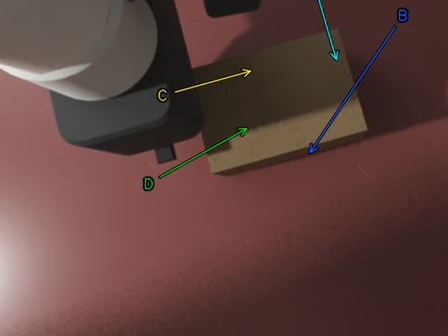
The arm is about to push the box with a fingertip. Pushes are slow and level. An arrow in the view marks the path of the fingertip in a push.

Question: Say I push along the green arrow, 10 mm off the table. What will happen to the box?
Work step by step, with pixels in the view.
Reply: The push goes from (159, 177) to (246, 128).
In the view, it goes mostly right.
The center of mass is at (279, 106).
The push's line passes through the center of mass.
Pushing right, through the center of mass, slides it with almost no turn.
Answer: It slides along with almost no turn.
